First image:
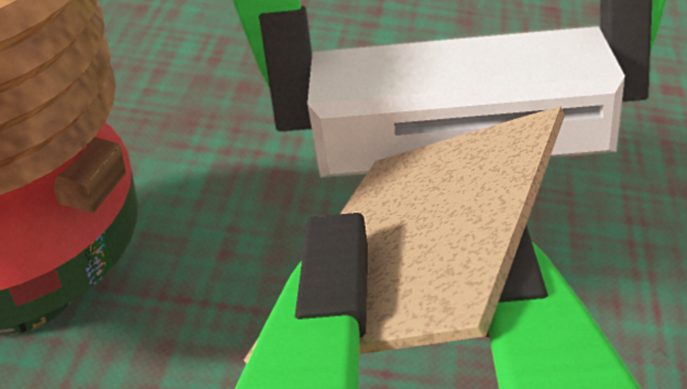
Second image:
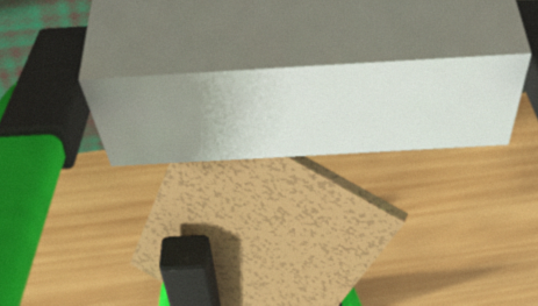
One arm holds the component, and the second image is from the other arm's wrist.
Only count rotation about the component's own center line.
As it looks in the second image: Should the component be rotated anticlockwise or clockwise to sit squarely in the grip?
anticlockwise

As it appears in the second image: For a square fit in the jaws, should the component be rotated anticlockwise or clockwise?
anticlockwise

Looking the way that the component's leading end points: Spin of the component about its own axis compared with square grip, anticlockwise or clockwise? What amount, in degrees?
anticlockwise, 24 degrees
